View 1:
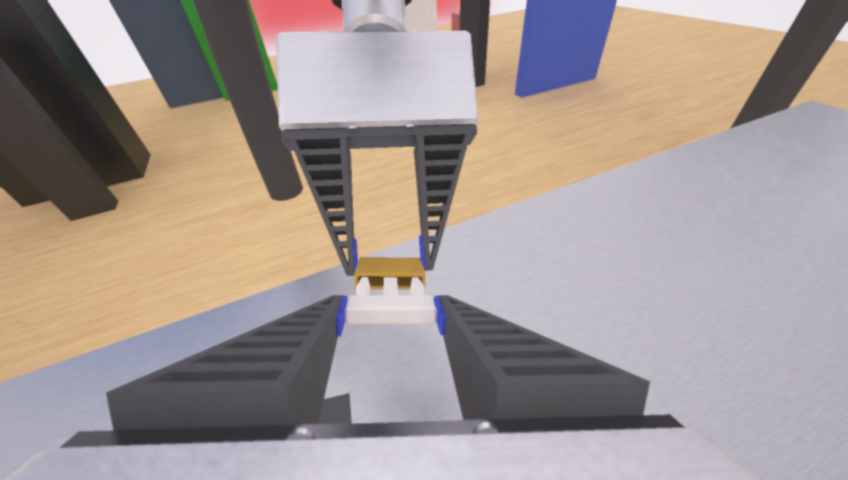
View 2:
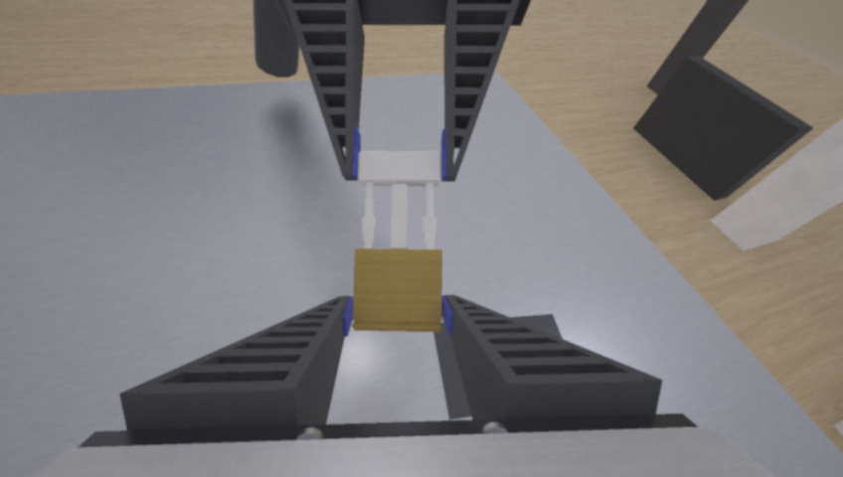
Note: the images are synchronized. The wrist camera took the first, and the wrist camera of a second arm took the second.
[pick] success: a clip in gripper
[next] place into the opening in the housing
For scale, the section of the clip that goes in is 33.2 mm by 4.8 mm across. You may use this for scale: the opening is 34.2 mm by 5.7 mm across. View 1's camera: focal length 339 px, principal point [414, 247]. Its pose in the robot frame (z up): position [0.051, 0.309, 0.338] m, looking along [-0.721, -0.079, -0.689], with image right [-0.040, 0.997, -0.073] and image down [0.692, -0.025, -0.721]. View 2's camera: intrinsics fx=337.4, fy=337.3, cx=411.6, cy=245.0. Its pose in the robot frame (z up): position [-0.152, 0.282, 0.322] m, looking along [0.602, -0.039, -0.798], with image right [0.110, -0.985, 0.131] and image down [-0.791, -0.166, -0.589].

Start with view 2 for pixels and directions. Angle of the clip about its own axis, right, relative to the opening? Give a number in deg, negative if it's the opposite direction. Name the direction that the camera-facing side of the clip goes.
0.0
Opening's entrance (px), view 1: [390, 281]
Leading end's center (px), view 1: [390, 281]
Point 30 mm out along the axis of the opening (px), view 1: [390, 303]
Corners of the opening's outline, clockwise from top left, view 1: [357, 276], [422, 276], [422, 286], [357, 286]
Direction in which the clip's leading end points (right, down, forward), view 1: [-0.08, -0.22, 0.97]
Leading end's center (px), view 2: [398, 249]
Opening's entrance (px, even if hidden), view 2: [398, 250]
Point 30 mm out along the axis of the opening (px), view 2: [400, 183]
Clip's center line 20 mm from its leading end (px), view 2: [399, 204]
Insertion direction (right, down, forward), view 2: [-0.02, 0.99, -0.11]
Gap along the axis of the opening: 0.2 mm
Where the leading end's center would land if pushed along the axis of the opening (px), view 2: [398, 250]
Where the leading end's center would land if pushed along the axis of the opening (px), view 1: [390, 281]
